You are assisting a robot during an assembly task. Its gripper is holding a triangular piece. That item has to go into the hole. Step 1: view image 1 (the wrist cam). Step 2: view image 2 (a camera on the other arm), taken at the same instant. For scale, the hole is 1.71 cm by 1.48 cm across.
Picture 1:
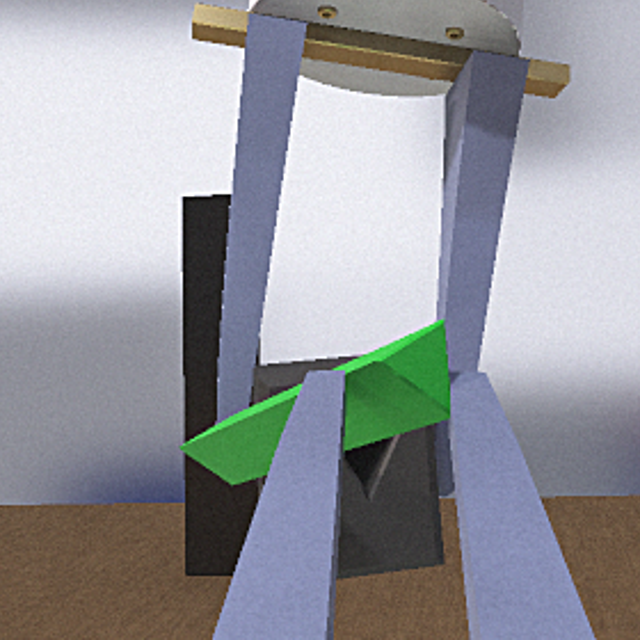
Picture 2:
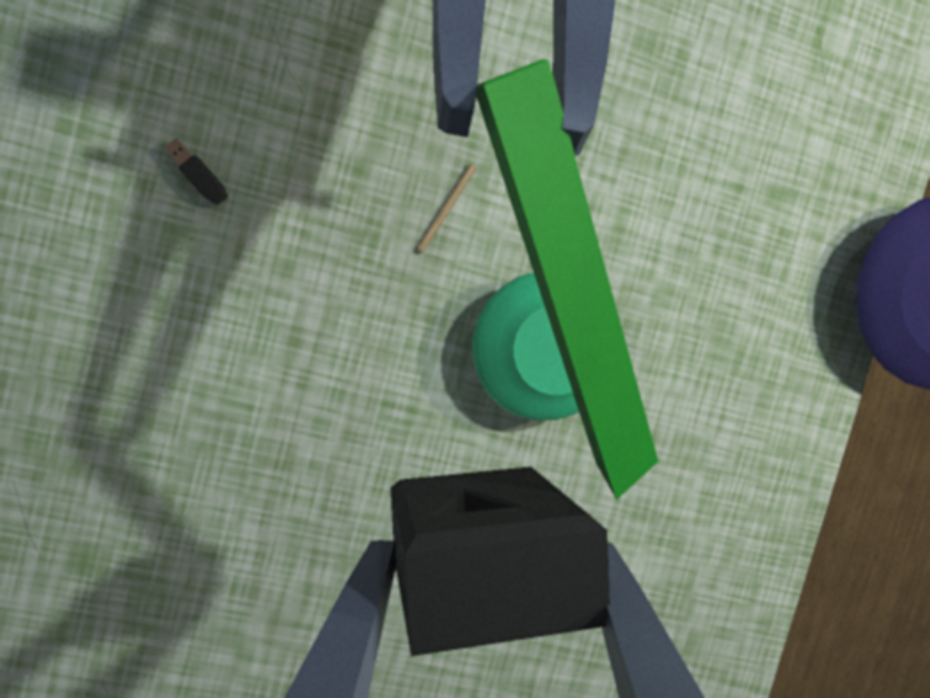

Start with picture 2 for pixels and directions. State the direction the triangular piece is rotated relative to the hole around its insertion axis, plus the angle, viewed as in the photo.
counterclockwise, 22°

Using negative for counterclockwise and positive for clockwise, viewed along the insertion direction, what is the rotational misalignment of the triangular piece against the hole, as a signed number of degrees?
-22°

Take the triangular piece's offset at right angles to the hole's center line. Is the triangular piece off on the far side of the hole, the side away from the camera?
Yes

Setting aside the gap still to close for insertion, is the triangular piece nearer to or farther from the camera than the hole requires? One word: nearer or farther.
farther

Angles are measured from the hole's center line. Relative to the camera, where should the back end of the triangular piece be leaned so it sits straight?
Away from the camera

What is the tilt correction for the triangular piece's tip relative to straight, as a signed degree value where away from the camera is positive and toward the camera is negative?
-22°

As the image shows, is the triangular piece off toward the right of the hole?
Yes

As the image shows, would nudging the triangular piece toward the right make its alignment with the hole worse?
Yes

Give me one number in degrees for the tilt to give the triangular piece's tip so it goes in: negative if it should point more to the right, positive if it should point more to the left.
+15°

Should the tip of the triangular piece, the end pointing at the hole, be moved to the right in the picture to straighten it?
No

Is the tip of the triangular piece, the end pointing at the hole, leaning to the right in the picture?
Yes
